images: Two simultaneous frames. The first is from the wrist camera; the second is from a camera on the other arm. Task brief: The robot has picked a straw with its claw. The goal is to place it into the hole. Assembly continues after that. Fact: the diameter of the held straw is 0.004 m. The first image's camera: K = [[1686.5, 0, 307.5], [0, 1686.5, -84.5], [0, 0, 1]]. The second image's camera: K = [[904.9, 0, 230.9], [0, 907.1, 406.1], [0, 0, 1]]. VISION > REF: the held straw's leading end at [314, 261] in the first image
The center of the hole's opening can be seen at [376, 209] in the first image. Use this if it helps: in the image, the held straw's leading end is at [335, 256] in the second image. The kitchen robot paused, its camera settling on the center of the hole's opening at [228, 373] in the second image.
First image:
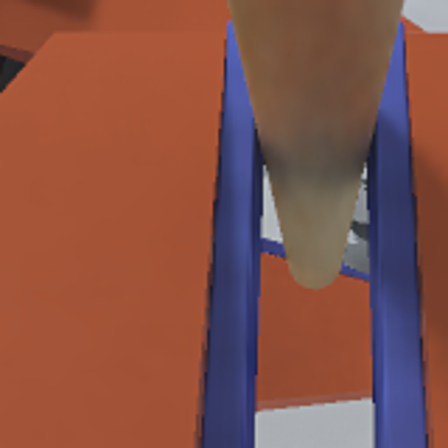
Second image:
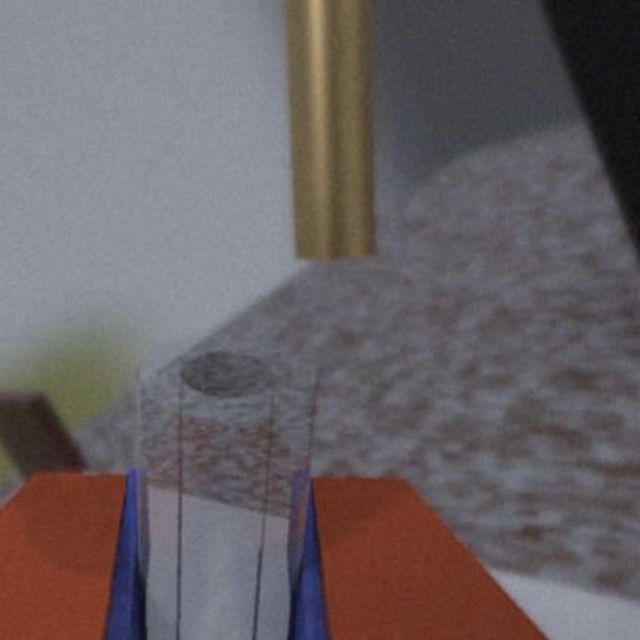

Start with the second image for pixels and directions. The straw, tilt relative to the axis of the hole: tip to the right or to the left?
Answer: Right

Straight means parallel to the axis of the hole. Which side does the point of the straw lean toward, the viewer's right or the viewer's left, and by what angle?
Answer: The viewer's right, 7°

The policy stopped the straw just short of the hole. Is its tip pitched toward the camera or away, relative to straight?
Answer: Its tip is pitched toward the camera.

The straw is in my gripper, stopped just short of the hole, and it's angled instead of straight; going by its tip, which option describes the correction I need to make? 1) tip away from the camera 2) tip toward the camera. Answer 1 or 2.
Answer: 1

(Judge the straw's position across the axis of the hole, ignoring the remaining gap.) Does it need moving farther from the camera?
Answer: Yes.

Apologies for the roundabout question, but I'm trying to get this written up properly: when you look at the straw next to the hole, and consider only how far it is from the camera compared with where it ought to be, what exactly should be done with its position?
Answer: Move it farther from the camera
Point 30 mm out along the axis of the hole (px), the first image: [245, 172]
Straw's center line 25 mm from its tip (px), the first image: [315, 234]
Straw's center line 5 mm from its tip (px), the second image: [332, 150]
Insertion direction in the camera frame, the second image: [-0.04, 0.86, 0.51]
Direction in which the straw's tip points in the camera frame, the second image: [0.06, 0.97, 0.24]
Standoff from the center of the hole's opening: 7.6 mm
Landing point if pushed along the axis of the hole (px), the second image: [321, 389]
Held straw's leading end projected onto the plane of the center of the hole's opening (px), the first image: [344, 266]
